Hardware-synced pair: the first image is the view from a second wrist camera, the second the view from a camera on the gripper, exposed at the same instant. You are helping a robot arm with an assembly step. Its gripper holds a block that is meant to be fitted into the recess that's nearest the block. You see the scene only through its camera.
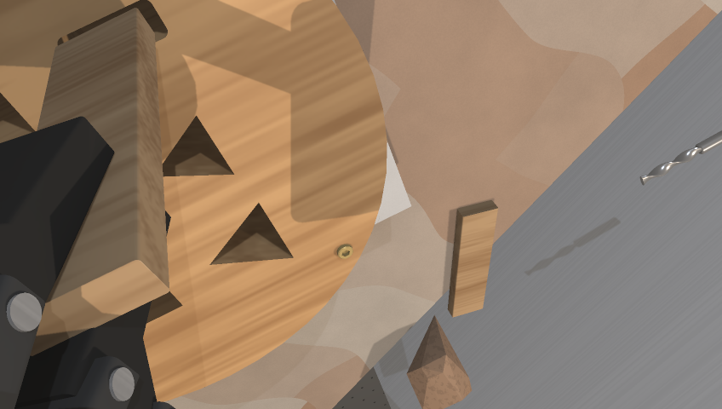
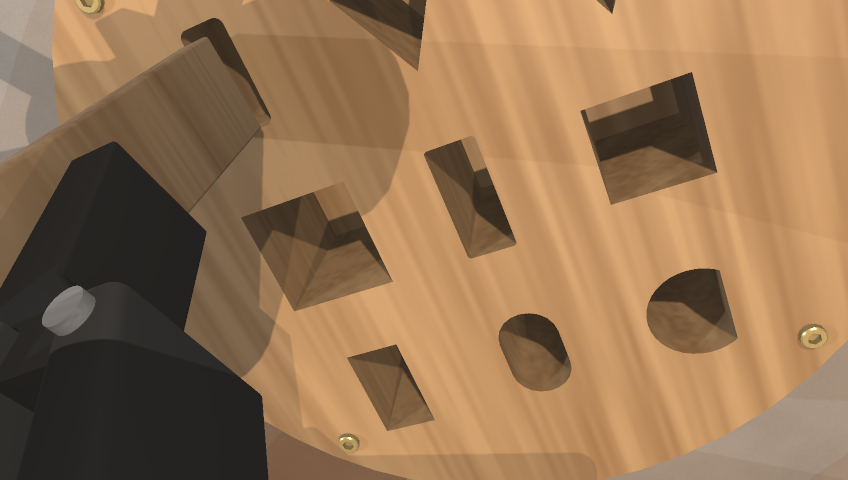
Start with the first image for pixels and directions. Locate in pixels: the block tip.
[105, 41]
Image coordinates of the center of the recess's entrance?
[113, 37]
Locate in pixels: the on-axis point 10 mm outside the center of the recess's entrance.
[114, 54]
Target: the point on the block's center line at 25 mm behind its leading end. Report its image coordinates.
[101, 92]
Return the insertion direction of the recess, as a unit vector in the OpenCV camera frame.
[-0.32, -0.59, 0.74]
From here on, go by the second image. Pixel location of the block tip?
[220, 90]
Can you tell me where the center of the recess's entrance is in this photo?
[226, 78]
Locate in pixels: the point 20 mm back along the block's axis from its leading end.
[183, 122]
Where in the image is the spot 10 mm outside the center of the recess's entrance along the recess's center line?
[208, 91]
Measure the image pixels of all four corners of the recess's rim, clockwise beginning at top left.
[177, 33], [218, 14], [274, 122], [234, 137]
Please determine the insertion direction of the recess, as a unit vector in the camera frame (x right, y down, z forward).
[0.13, -0.46, 0.88]
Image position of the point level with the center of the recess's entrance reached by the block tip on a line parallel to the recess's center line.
[225, 86]
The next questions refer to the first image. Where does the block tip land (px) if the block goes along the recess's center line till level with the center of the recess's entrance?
[105, 36]
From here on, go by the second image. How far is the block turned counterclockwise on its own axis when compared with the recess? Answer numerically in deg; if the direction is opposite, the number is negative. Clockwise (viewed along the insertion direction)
1.9
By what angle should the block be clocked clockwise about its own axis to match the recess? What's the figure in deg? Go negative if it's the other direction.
1.9
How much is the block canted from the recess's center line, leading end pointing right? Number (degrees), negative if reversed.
-2.4
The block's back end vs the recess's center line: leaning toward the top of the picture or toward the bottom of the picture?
down
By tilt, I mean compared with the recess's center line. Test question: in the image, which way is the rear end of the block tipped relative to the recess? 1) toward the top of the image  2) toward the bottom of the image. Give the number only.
2
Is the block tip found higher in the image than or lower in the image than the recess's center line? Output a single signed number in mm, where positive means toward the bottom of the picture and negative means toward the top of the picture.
1.8
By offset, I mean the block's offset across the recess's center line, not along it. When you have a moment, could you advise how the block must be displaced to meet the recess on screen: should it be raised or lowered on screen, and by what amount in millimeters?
Raised, 1.8 mm
